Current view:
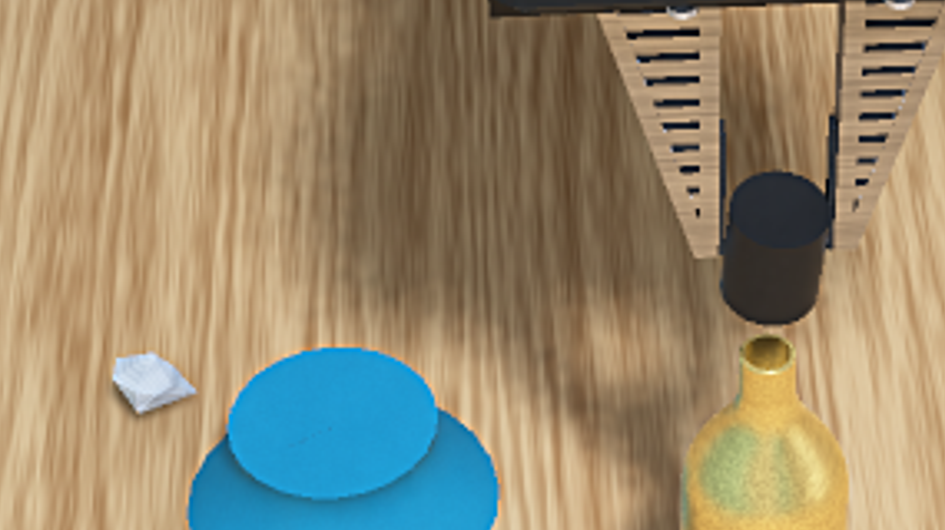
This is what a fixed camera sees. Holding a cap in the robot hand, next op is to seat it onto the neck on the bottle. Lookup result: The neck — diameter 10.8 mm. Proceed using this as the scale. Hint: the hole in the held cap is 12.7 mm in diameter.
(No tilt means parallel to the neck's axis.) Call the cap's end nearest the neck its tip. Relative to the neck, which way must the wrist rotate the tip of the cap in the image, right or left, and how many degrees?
Right, 5 degrees

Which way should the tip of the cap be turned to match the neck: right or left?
Right

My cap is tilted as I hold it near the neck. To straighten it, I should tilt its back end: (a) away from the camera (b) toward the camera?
a

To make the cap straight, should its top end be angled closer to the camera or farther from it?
It should be angled farther from the camera.

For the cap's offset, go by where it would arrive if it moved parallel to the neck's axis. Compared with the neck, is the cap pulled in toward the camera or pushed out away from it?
Pulled in
